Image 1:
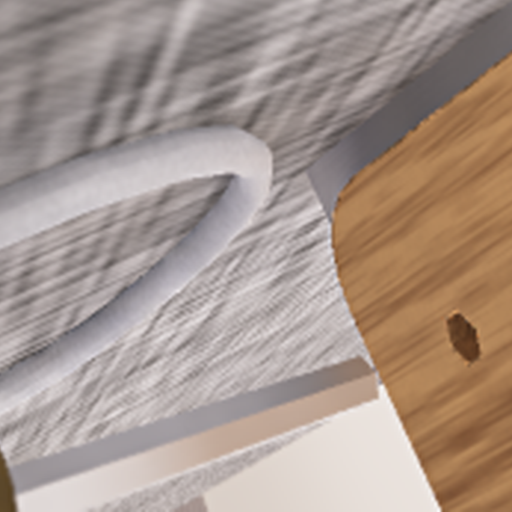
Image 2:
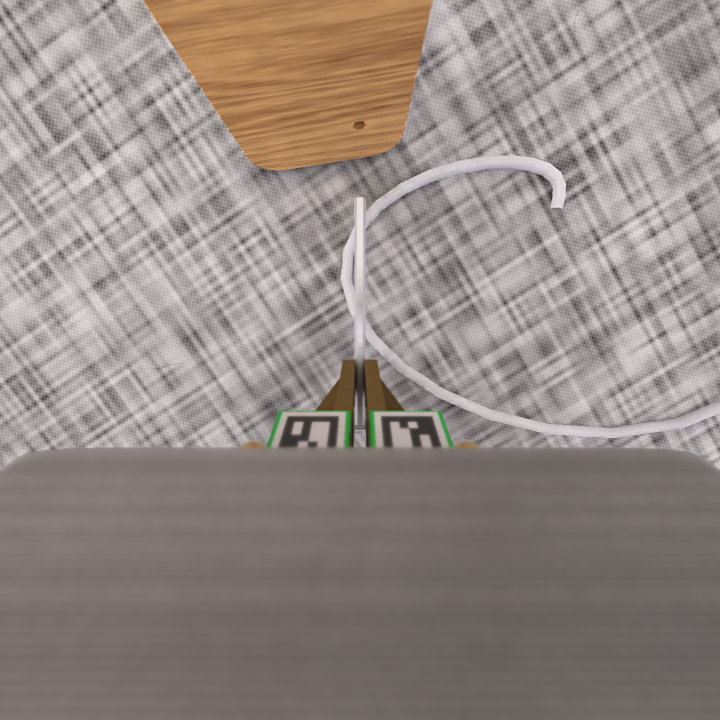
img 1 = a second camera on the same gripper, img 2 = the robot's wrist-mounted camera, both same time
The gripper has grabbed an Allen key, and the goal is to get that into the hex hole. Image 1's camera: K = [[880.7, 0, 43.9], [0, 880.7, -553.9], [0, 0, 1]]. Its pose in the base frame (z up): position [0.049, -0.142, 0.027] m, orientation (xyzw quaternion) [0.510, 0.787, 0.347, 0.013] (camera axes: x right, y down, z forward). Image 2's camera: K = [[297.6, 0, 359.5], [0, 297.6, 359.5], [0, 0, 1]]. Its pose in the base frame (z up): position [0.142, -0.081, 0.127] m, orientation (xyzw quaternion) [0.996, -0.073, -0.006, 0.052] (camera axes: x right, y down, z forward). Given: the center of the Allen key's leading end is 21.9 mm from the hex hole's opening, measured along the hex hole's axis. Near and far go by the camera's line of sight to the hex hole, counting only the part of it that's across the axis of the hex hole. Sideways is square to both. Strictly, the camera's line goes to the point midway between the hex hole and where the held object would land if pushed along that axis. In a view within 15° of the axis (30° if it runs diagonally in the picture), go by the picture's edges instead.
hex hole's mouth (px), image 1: (462, 337)
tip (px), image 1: (364, 380)
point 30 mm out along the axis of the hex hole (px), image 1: (302, 423)
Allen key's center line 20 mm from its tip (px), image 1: (250, 419)
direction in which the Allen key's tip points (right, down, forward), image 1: [0.75, 0.38, 0.54]
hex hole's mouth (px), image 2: (359, 126)
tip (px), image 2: (359, 198)
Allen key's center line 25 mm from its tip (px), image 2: (359, 275)
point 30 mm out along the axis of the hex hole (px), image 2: (372, 221)
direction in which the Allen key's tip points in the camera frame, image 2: [0.00, -0.99, -0.16]
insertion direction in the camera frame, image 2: [-0.15, -0.98, -0.10]
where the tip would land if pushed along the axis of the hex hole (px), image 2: (350, 128)
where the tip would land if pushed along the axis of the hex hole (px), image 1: (475, 321)
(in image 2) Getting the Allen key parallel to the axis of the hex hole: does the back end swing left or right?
right
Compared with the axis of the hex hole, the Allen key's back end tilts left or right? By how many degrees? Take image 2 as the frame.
9 degrees left
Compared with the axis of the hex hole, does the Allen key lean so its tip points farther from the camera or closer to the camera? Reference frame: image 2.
closer
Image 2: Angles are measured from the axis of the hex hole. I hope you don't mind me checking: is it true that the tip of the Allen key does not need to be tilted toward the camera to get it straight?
Yes
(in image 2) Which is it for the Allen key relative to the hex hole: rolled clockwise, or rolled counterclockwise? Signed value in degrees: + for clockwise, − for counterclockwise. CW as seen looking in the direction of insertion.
0
